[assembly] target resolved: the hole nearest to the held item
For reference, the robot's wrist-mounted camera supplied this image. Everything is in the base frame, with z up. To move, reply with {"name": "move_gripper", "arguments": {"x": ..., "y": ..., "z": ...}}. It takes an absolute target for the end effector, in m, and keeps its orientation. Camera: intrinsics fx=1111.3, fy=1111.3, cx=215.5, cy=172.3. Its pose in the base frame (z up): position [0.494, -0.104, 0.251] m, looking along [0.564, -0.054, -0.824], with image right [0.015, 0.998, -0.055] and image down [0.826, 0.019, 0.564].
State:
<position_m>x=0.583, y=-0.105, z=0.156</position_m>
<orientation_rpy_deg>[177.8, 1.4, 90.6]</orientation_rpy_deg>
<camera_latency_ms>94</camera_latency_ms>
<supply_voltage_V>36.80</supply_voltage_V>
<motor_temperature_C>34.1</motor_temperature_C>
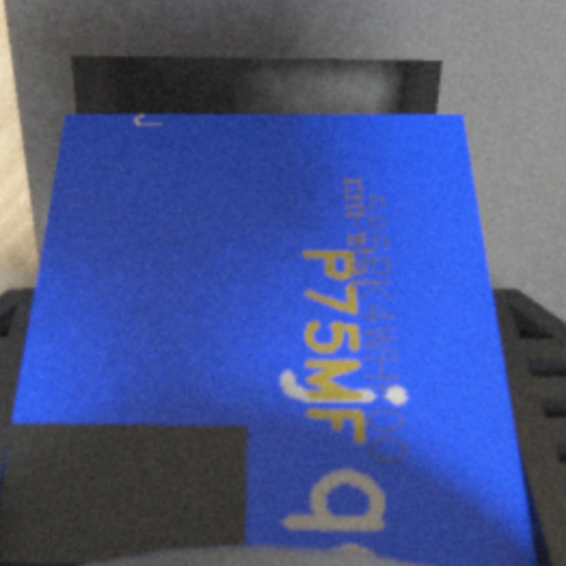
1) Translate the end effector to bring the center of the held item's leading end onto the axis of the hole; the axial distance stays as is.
{"name": "move_gripper", "arguments": {"x": 0.583, "y": -0.106, "z": 0.156}}
